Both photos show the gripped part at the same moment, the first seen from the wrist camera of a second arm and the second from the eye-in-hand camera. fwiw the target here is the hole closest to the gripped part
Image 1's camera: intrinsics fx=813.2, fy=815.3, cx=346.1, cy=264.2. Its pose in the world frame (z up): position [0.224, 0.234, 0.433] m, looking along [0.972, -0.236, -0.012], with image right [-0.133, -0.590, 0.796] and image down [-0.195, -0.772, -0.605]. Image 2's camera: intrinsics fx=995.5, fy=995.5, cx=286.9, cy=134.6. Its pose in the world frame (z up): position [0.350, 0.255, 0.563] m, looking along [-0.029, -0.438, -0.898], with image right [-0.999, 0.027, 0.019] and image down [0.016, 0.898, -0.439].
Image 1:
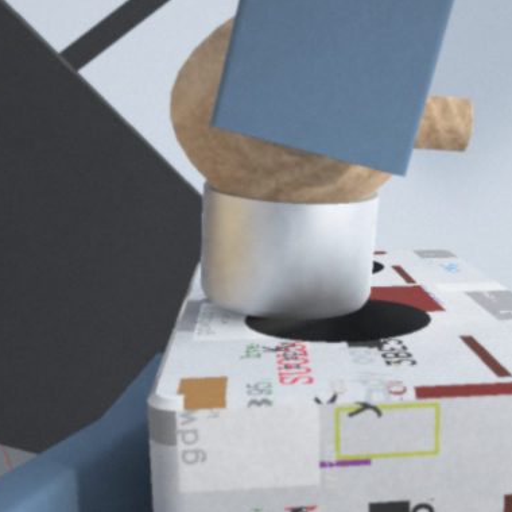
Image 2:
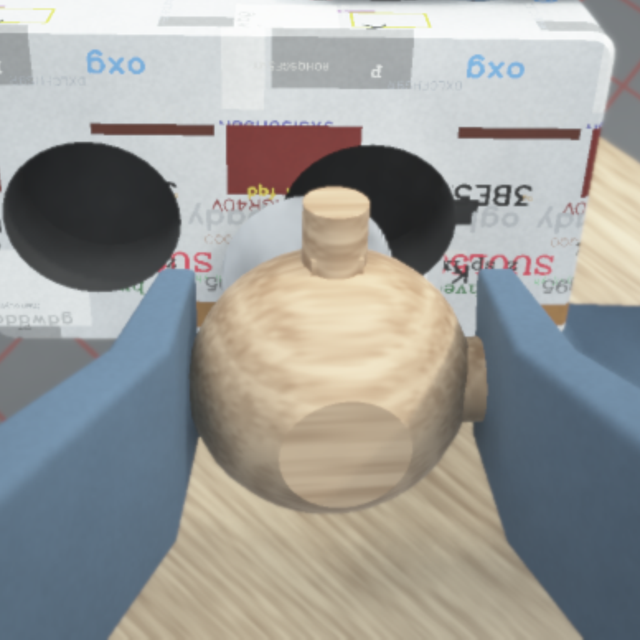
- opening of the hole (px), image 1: (338, 317)
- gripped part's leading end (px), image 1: (285, 293)
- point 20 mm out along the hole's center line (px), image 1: (336, 174)
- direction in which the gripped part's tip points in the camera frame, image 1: [-0.07, 0.97, 0.25]
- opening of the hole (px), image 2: (368, 222)
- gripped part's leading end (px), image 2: (306, 267)
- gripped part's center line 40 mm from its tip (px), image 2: (345, 452)
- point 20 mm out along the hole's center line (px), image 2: (380, 306)
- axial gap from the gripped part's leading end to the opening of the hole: 1.8 mm
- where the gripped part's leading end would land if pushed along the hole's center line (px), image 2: (305, 261)
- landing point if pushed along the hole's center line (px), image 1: (285, 305)
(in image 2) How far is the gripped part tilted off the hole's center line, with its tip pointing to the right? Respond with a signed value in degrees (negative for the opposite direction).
-5.2
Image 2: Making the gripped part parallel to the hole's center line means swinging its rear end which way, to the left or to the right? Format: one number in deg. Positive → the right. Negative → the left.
-5.2
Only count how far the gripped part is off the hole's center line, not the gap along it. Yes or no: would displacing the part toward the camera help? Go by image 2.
Yes
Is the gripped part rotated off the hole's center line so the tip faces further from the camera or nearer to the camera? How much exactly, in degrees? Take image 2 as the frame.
further, 3.6 deg
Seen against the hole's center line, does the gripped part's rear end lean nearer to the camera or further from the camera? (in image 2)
nearer
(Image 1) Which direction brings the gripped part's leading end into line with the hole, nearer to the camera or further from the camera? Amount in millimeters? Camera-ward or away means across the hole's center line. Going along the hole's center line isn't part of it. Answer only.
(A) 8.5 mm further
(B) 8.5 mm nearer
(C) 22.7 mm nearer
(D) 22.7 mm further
B
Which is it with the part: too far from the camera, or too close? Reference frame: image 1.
Too far from the camera, 8.5 mm.
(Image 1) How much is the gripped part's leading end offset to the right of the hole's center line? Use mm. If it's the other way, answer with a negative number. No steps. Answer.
-7.5
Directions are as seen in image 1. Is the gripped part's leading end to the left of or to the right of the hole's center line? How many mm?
left, 7.5 mm
